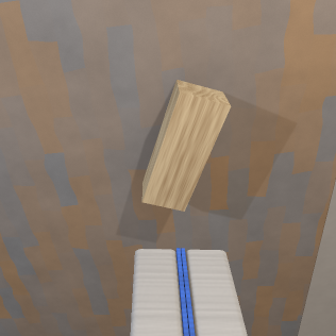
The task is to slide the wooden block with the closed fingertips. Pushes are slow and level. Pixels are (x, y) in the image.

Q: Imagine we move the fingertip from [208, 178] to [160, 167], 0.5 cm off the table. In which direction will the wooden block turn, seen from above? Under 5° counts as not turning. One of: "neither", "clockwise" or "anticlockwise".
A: clockwise
